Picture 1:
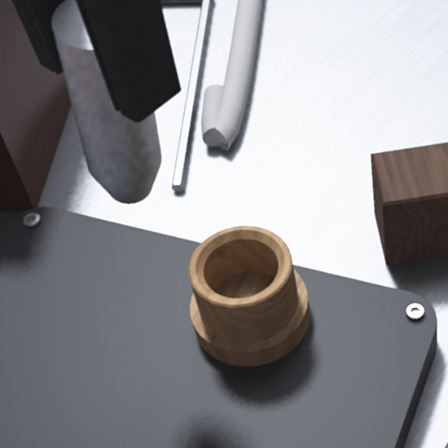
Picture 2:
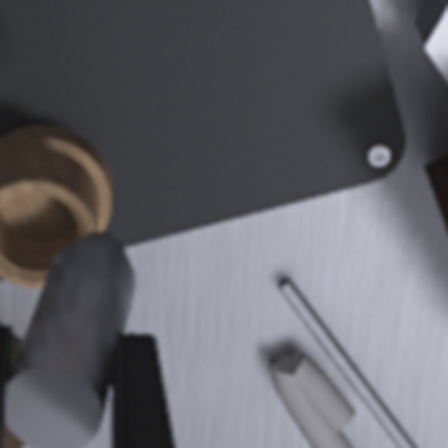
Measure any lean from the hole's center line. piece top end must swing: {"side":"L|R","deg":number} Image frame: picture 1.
{"side":"L","deg":4}
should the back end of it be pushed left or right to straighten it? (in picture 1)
left
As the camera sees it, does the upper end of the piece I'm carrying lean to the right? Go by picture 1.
Yes
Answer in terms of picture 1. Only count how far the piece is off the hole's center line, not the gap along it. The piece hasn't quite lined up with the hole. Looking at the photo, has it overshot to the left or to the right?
It has overshot to the left.
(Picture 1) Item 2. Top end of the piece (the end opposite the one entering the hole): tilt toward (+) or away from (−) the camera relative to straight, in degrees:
4°
